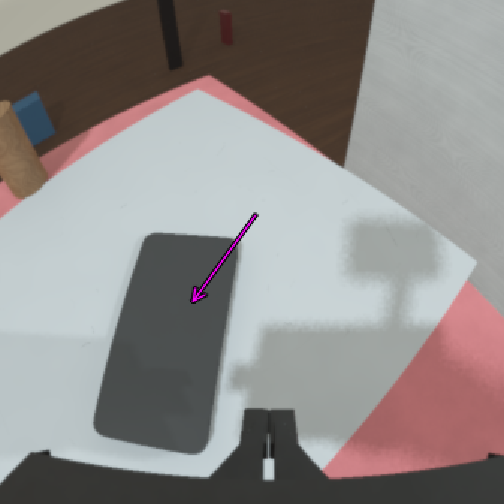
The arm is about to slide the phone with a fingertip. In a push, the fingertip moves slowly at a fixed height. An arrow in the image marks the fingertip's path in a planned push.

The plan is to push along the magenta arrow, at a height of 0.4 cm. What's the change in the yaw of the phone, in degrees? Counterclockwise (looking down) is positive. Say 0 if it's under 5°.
0
